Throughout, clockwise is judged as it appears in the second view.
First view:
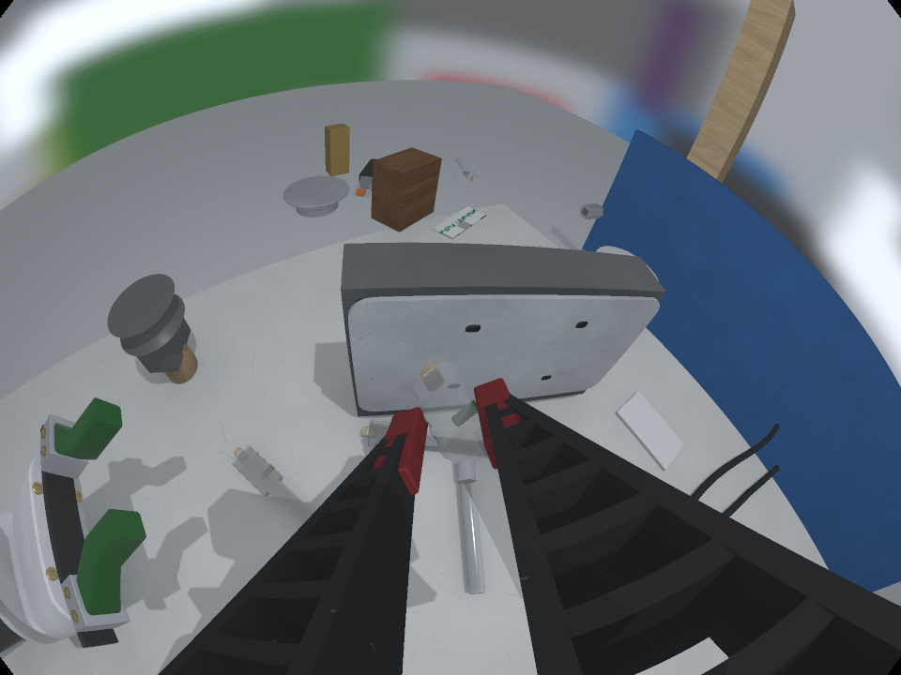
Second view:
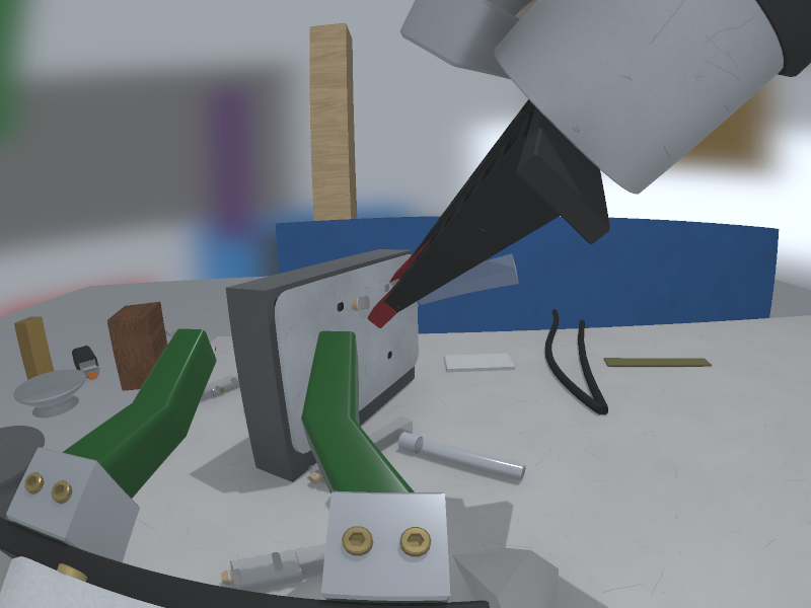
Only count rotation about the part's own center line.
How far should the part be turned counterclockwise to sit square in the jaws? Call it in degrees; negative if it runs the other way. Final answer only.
-18
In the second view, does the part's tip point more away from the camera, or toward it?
away
